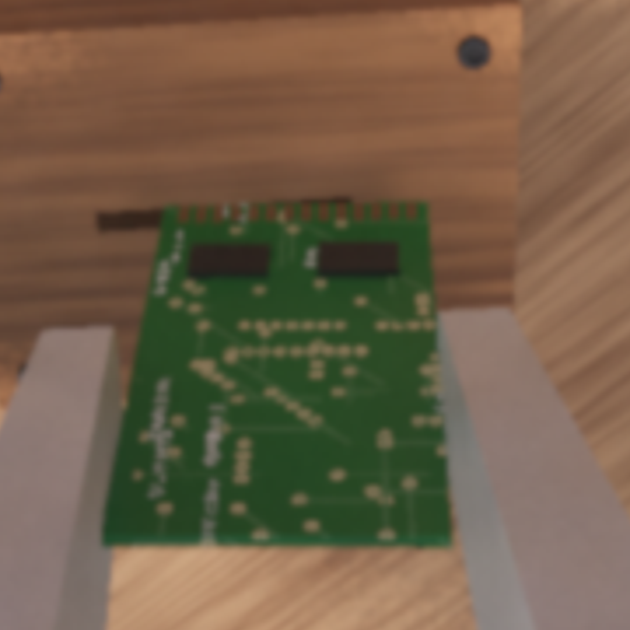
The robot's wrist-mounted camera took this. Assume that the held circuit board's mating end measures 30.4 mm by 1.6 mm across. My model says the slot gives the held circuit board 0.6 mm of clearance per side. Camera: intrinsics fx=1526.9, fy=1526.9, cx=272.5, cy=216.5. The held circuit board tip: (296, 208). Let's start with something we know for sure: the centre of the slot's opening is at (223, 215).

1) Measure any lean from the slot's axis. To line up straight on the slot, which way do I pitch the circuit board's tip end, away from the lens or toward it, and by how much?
Away from the lens, 2°
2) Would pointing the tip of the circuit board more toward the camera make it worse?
Yes
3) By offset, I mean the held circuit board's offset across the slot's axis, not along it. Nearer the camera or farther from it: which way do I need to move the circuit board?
Farther from it.
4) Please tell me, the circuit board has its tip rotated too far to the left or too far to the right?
Too far to the right.
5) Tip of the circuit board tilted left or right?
Right
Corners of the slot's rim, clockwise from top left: (95, 212), (350, 197), (351, 217), (97, 232)
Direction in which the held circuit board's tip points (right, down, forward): [0.05, -0.53, 0.84]
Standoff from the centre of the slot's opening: 10.7 mm
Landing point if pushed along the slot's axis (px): (293, 164)
